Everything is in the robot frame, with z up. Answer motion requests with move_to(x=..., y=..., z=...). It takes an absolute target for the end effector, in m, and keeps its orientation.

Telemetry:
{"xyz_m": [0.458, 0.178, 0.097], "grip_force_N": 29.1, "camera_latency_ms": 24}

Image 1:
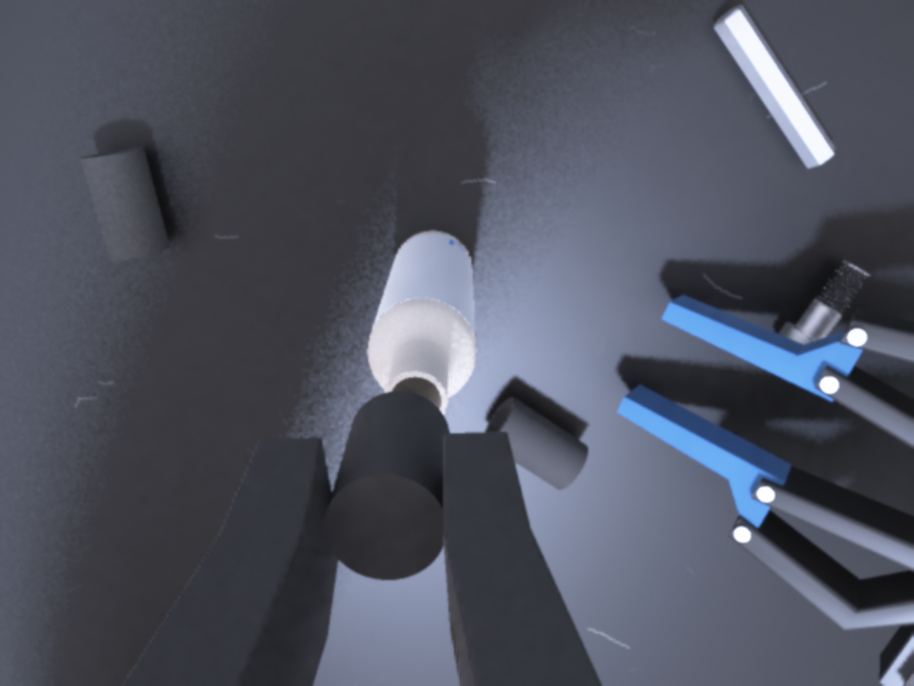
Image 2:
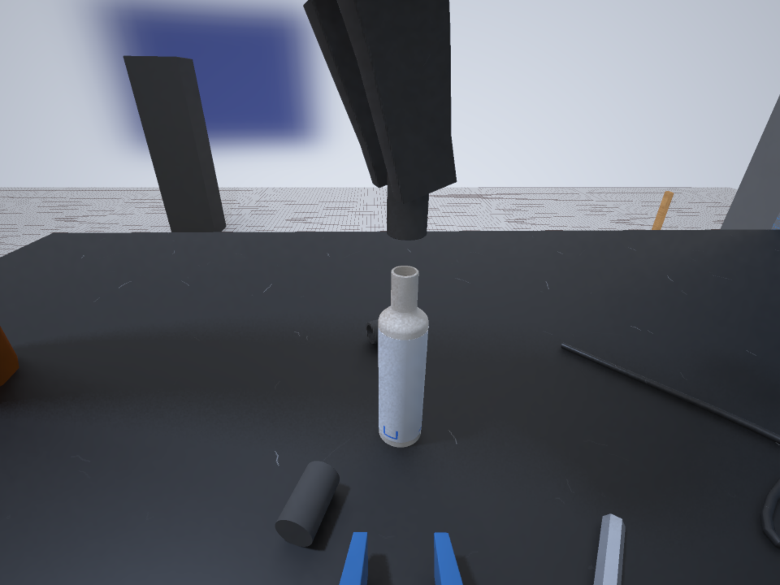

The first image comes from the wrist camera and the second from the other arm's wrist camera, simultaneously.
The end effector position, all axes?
[0.458, 0.178, 0.097]
